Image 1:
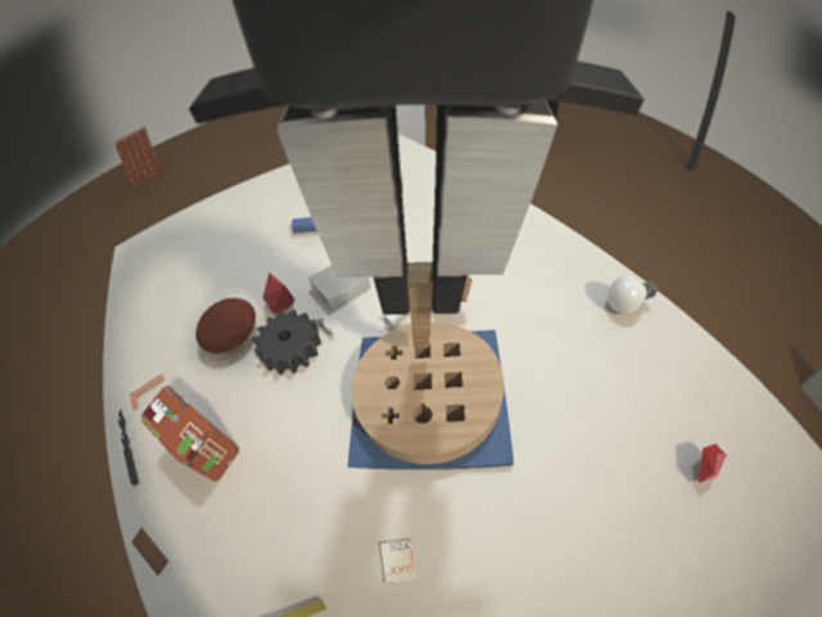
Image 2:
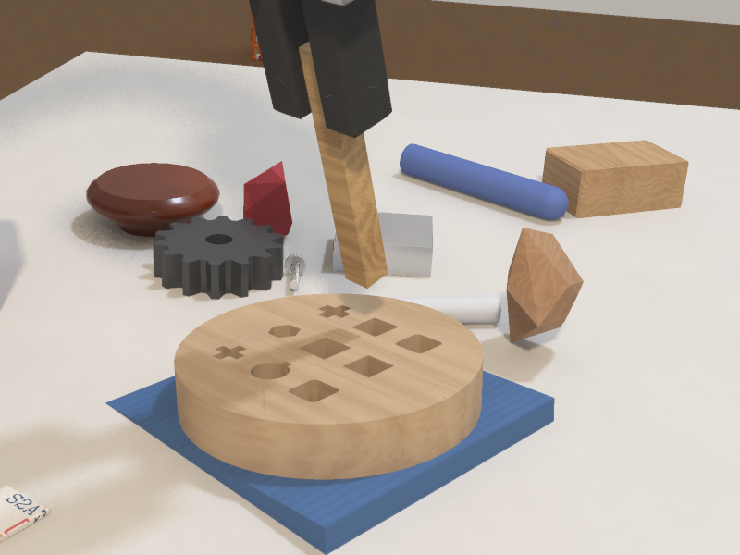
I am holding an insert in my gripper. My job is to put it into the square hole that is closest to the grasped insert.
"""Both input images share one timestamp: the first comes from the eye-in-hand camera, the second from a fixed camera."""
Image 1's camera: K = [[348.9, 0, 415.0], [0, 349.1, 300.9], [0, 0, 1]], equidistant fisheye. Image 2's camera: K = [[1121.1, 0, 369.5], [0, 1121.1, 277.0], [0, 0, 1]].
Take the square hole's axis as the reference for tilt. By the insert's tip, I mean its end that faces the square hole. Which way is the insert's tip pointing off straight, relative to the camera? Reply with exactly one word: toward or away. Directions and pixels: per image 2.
away

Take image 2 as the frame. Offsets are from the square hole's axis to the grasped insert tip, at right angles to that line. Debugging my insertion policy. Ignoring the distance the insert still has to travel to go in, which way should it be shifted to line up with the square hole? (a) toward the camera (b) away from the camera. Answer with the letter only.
b

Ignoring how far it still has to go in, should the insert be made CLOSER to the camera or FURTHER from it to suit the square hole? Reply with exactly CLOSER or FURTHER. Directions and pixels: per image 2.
FURTHER

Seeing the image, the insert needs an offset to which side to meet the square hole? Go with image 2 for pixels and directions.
The right

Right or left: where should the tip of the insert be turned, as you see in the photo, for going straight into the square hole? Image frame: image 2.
left

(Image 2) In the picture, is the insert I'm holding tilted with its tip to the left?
No

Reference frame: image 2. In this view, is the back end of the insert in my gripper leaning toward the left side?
Yes
